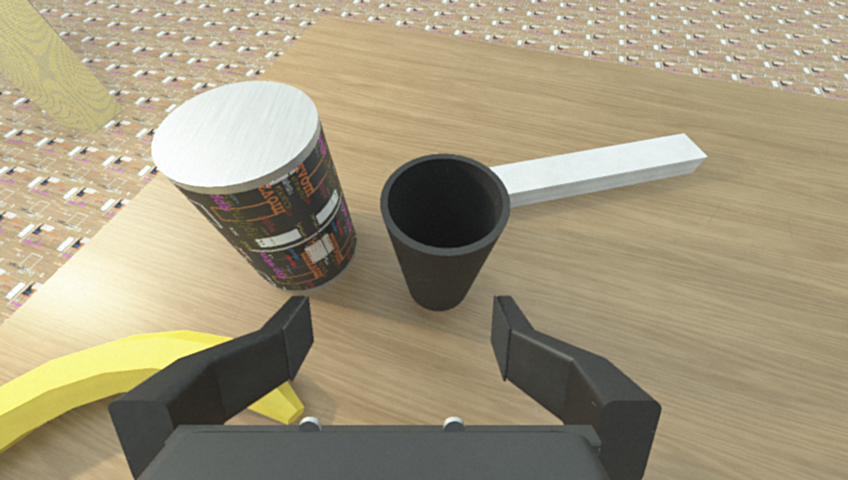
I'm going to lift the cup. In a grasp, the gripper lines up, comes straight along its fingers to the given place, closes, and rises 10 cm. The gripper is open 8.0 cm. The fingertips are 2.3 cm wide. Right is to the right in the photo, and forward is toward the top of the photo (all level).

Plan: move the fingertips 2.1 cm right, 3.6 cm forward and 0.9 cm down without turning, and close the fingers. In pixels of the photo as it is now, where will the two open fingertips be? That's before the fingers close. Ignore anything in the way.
(368, 258) and (520, 257)

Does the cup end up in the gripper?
Yes
